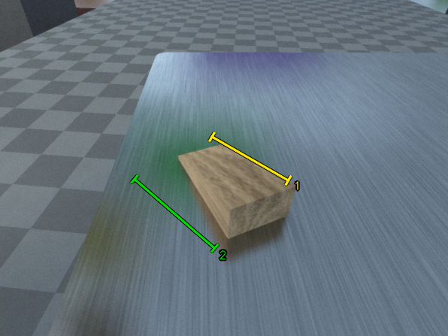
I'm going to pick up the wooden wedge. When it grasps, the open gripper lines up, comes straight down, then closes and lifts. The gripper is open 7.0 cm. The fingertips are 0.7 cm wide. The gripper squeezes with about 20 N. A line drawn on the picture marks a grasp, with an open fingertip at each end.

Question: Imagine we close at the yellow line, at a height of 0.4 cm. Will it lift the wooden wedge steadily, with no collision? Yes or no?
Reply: No
